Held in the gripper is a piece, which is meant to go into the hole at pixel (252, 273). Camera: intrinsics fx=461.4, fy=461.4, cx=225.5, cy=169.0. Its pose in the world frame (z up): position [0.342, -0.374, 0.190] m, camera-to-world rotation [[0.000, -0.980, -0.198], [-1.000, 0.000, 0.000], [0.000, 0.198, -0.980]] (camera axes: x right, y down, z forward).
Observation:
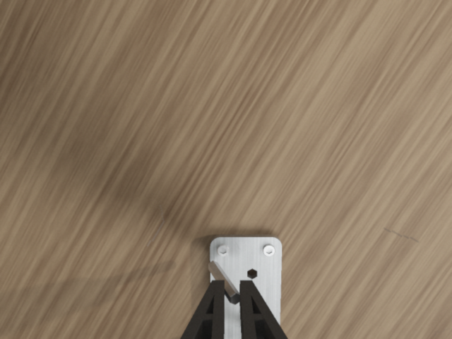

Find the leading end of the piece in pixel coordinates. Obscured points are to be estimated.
(212, 265)
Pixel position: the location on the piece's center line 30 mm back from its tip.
(235, 298)
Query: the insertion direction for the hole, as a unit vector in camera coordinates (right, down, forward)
[0.00, -0.20, 0.98]
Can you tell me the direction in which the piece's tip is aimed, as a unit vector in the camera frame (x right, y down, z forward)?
[-0.29, -0.19, 0.94]
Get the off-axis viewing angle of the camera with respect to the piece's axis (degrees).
27 degrees
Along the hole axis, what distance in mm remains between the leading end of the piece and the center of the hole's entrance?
6 mm
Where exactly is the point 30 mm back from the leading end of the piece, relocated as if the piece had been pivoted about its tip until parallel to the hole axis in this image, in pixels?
(210, 299)
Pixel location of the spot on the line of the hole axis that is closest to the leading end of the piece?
(253, 280)
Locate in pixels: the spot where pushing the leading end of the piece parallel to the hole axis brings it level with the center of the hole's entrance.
(213, 259)
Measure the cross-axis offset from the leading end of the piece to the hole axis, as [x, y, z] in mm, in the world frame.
[-6.5, -16.7, 0.0]
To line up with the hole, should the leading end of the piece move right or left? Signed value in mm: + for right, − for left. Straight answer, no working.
+16
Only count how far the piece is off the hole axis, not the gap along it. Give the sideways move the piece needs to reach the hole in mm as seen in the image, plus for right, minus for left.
+16 mm
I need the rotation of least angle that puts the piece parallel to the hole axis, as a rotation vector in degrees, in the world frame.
[-17, 0, 0]
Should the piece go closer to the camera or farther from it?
Farther
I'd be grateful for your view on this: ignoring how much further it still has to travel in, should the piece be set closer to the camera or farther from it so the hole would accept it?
farther
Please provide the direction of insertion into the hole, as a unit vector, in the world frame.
[0.00, 0.00, -1.00]
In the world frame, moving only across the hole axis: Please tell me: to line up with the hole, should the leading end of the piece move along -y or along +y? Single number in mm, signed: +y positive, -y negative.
-17
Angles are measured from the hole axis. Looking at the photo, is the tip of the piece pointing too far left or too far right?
It's pointing too far left.
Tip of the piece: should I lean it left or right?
Right.
